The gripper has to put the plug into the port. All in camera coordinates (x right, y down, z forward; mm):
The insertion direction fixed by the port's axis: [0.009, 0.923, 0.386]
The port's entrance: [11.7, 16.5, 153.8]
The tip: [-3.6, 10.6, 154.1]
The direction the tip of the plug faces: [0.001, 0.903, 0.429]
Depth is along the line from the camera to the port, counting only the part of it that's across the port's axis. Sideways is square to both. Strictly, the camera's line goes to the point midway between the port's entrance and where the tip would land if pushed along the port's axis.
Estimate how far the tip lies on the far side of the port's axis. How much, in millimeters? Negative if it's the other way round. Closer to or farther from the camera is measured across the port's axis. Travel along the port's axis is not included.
+2.2

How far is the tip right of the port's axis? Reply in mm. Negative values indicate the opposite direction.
-15.3

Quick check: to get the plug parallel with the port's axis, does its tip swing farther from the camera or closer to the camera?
closer

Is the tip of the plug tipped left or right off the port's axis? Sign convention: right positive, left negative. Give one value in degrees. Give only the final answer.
-1
